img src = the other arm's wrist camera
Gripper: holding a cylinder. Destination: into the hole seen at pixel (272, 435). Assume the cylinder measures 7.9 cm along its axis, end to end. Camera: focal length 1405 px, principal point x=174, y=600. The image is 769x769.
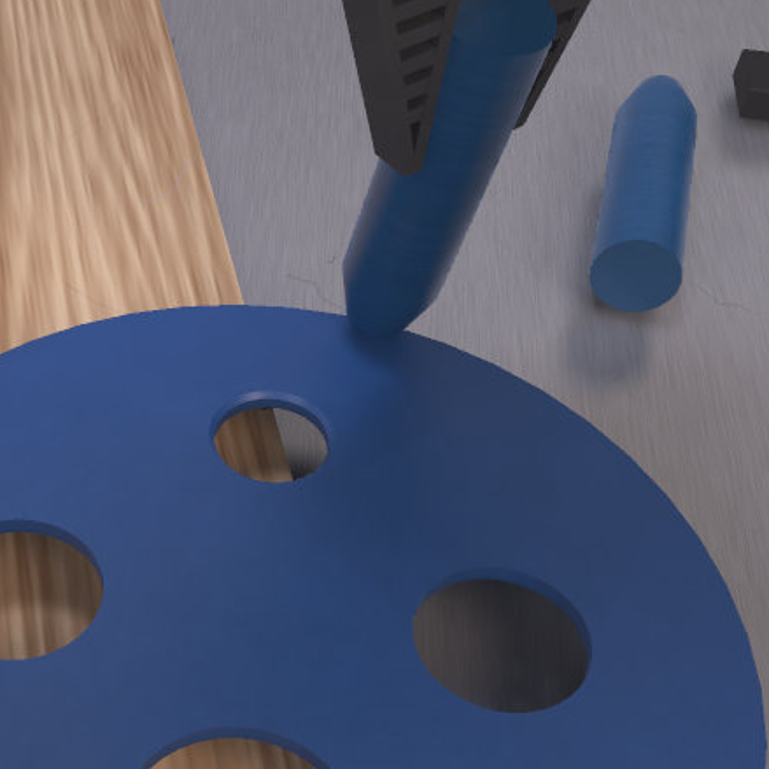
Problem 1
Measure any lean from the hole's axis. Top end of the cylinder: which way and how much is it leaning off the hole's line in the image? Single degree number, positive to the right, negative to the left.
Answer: 7°
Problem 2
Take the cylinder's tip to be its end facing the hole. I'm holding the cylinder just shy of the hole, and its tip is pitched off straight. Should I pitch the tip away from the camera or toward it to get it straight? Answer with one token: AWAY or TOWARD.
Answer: TOWARD
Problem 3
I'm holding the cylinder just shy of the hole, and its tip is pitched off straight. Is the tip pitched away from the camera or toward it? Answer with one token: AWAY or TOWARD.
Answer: AWAY
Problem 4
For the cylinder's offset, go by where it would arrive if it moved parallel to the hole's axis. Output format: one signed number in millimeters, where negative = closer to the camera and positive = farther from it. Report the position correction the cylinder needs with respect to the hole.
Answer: -38
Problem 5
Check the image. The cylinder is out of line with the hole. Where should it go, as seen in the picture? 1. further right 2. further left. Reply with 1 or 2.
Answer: 2
